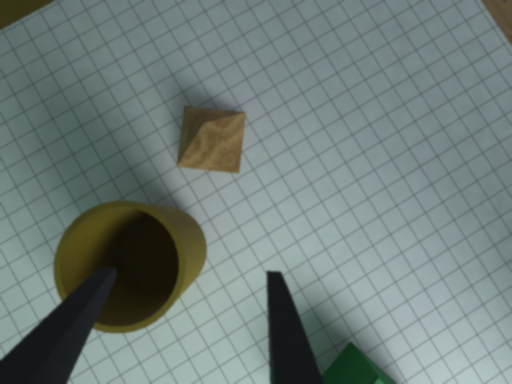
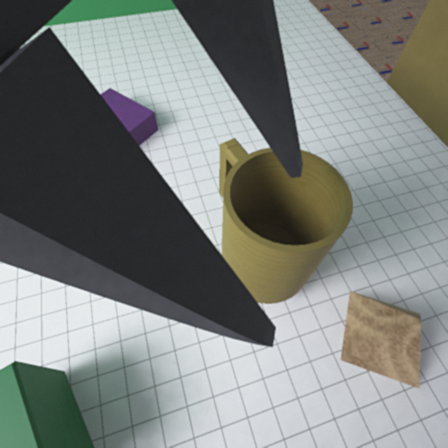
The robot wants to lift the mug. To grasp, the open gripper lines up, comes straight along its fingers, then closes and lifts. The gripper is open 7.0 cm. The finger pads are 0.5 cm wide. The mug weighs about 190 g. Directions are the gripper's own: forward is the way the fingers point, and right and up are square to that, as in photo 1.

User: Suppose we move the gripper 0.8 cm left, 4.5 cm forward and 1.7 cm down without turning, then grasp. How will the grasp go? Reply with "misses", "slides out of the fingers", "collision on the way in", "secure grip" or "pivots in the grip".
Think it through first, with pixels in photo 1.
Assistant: Open fingertips: (134, 245) and (250, 248)
Their height above the table: 6.2 cm
Way in: clear.
The fingers overlap it by 3.1 cm from their tips.
Width at the pads: 0.6 cm
Once gripped, the pads press on it about 10° from head-on.
Weight: about 190 g
Center of mass: (141, 262)
The pads can hold that.
Answer: secure grip

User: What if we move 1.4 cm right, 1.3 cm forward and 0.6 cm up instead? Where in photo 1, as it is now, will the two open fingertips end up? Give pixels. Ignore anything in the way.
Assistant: (152, 244) and (294, 247)

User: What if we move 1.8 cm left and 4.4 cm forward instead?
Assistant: (113, 221) and (233, 224)

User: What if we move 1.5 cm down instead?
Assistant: (120, 295) and (265, 298)

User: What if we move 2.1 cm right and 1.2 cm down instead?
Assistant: (163, 292) and (308, 295)
